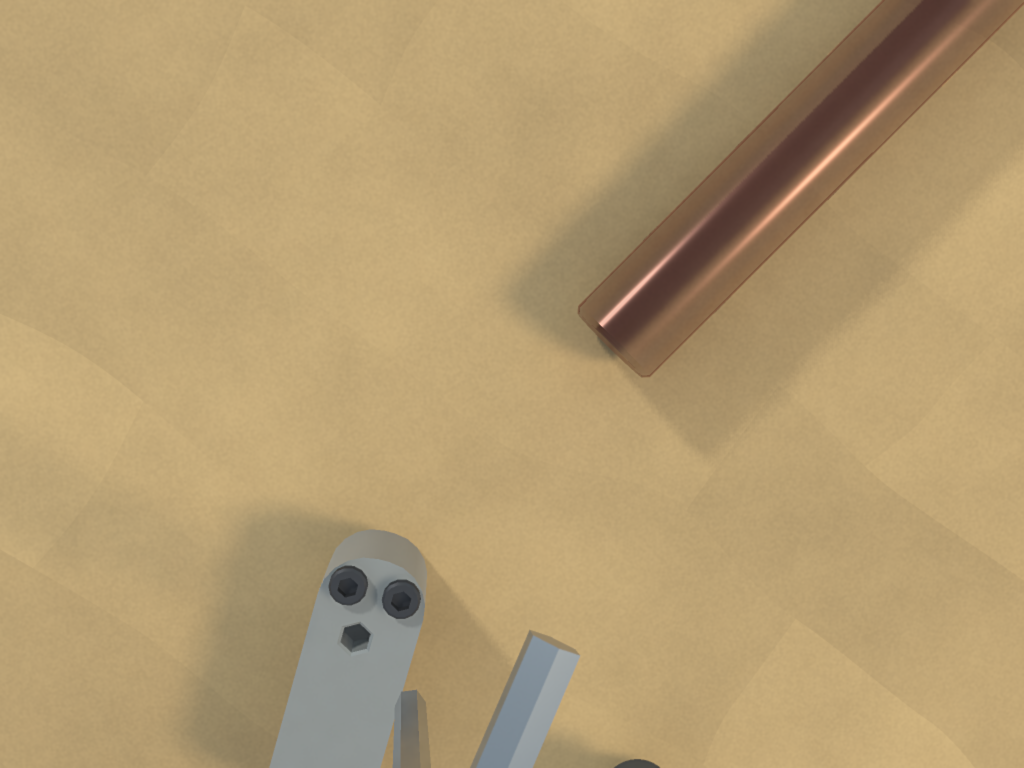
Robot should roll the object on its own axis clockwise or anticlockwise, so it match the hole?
anticlockwise
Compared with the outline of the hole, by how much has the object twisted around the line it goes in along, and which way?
Clockwise, 9°.
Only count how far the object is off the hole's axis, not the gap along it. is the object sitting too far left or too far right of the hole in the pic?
too far right
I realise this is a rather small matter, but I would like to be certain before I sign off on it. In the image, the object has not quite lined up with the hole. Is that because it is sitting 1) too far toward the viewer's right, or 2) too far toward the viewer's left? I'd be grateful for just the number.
1
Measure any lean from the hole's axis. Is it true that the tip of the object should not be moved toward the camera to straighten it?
No
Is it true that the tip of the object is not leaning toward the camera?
Yes
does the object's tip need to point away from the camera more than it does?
no
